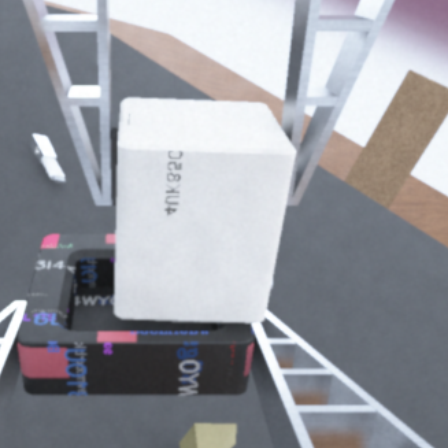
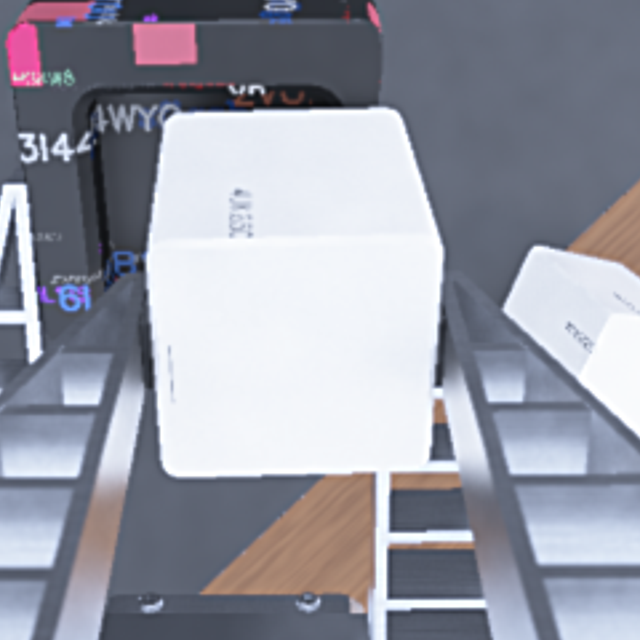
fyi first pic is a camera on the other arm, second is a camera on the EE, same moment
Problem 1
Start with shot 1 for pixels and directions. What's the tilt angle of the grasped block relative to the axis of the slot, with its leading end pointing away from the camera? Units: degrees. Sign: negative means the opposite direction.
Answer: 0

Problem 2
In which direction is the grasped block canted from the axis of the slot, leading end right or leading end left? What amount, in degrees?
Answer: Left, 2 degrees
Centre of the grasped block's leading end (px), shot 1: (185, 284)
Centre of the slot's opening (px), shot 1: (141, 285)
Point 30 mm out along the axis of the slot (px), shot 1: (142, 176)
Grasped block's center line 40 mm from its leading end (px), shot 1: (199, 131)
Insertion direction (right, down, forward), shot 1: [0.00, 0.83, 0.56]
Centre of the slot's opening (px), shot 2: (212, 211)
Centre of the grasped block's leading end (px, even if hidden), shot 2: (284, 217)
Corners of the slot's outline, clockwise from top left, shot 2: (82, 99), (333, 97), (330, 312), (104, 314)
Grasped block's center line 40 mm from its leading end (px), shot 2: (295, 355)
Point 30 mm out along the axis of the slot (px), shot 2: (201, 308)
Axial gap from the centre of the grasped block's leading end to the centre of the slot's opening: 0.8 mm
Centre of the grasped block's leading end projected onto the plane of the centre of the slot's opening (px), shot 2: (284, 214)
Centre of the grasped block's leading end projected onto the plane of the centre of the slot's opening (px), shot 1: (184, 286)

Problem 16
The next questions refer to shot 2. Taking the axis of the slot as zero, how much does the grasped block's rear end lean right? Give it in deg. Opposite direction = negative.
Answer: 2
